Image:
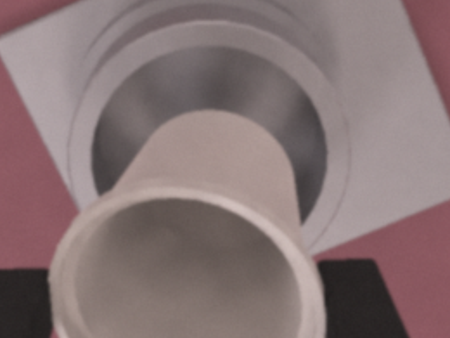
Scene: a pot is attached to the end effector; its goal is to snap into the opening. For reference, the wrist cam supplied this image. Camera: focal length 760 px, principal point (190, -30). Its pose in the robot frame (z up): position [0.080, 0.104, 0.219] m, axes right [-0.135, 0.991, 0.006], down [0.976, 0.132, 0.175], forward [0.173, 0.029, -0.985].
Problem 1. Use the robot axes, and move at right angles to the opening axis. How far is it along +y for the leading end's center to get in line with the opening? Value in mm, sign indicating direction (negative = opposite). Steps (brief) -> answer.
Move right ≈ -0.6 mm, along [-0.21, 0.98, 0.00]
Move farther from the camera ≈ -2.3 mm, along [0.98, 0.21, 0.00]
y: -0.6 × 0.98 + -2.3 × 0.21 = -1.1 mm
Final answer: -1.1

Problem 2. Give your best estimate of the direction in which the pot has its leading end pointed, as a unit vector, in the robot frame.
[-0.13, 0.15, -0.98]

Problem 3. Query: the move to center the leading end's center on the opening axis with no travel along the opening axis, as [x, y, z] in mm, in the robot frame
[-2.1, -1.1, 0.0]

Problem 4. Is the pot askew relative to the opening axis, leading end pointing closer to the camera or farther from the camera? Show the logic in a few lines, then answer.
Leading end at (215, 182)
20 mm back along its center line: (192, 272)
If it were straight, that would be at (221, 258)
The difference has a component of 14.2 px farther from the camera
At about 7.76 px/mm, that's 14.2 / 7.76 = 1.8 mm
Its tail end leans asin(1.8 / 20) = 5° that way, so its leading end points closer to the camera
Final answer: Closer

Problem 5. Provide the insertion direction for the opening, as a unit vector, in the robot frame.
[0.00, 0.00, -1.00]

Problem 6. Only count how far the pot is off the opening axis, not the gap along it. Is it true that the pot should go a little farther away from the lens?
No

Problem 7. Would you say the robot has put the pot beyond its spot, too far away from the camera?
Yes

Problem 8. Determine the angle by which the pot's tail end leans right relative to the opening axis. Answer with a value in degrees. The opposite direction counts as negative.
-10

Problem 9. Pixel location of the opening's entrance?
(209, 160)

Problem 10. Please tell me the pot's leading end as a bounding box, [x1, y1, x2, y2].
[138, 110, 294, 249]

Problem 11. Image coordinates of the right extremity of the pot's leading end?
(294, 183)

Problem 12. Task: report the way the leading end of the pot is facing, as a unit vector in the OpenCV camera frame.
[0.16, -0.28, 0.95]

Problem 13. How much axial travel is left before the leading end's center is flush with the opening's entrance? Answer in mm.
2.4 mm

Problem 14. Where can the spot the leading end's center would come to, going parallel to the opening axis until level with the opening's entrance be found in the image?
(214, 174)

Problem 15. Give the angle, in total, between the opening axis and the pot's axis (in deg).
12°

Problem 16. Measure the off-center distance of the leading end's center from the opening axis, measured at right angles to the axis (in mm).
2.4 mm
